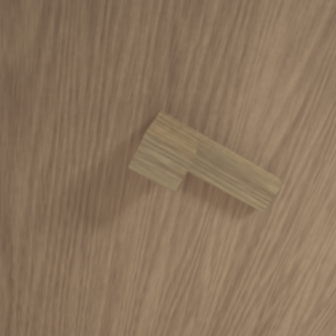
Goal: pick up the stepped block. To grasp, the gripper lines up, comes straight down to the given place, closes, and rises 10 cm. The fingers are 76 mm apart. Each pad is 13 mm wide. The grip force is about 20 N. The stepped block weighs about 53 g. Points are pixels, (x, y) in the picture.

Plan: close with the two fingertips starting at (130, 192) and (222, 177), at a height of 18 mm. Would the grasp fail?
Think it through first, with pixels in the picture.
Way in: clear.
Between the pads: nothing. They close 3 mm short of it.
Answer: Yes
